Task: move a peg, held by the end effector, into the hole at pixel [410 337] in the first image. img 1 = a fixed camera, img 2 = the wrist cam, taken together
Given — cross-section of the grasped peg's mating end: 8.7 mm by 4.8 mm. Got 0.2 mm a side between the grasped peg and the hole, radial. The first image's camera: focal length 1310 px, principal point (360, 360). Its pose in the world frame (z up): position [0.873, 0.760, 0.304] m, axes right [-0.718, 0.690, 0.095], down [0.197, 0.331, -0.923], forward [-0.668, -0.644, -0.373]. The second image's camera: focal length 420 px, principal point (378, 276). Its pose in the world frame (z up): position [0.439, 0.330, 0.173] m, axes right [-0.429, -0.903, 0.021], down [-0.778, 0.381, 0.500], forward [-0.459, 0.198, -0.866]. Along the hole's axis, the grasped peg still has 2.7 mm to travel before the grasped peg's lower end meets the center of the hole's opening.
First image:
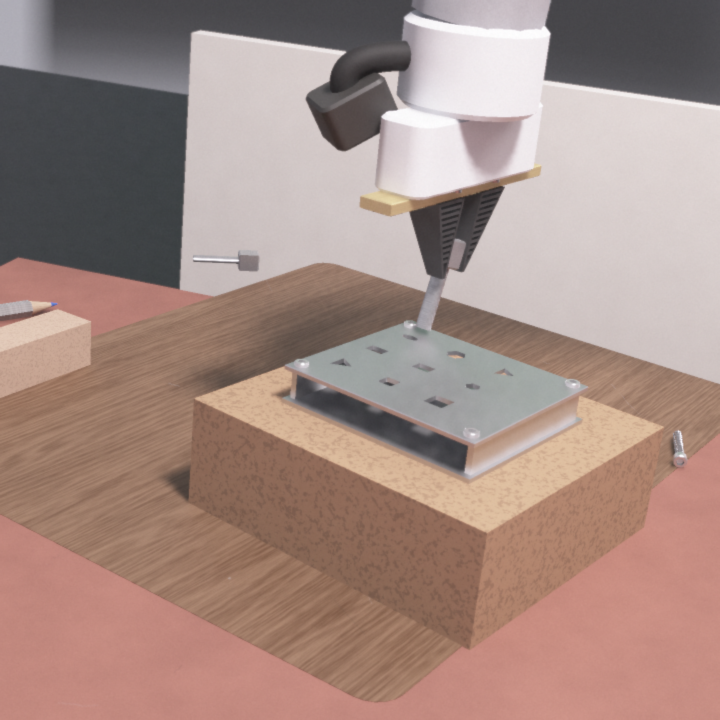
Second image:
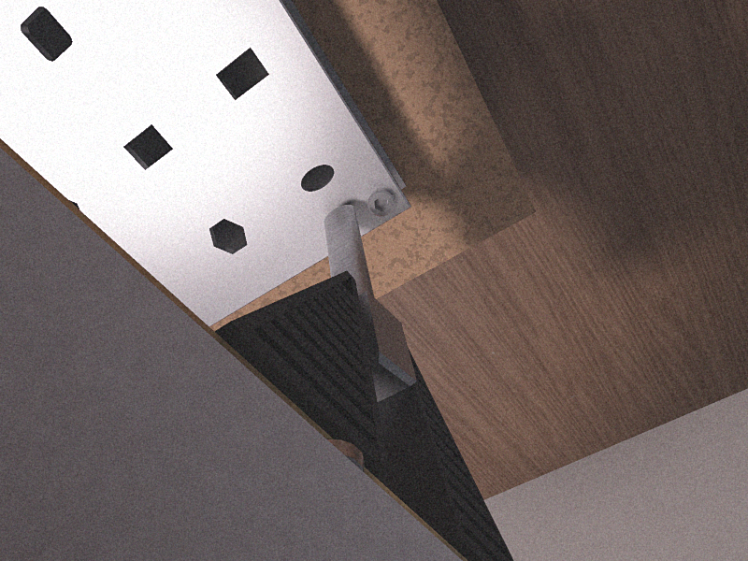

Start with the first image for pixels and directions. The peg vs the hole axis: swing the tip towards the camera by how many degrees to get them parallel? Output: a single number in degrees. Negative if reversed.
-14
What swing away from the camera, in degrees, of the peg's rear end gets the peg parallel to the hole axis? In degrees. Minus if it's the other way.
-14
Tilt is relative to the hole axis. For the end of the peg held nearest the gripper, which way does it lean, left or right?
right
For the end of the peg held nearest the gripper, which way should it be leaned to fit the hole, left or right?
left
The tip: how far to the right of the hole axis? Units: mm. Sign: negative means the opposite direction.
5.8
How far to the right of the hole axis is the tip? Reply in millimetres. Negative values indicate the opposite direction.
5.8
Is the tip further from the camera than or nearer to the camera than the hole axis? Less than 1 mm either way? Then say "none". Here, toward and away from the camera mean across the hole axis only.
Further
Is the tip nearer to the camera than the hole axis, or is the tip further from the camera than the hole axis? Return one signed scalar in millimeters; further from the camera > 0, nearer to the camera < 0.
8.0
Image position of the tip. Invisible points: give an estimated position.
(422, 328)
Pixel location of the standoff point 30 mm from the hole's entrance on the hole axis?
(416, 280)
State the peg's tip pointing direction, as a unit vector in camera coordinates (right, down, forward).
[-0.29, 0.95, 0.14]
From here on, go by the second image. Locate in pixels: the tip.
(339, 215)
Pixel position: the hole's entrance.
(317, 178)
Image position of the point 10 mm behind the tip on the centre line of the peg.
(343, 242)
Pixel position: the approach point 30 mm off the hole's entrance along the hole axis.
(299, 228)
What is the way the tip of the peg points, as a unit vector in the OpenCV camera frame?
[-0.17, -0.70, 0.70]
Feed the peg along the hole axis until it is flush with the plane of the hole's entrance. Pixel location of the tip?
(340, 211)
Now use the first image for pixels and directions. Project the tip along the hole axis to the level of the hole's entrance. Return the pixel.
(422, 333)
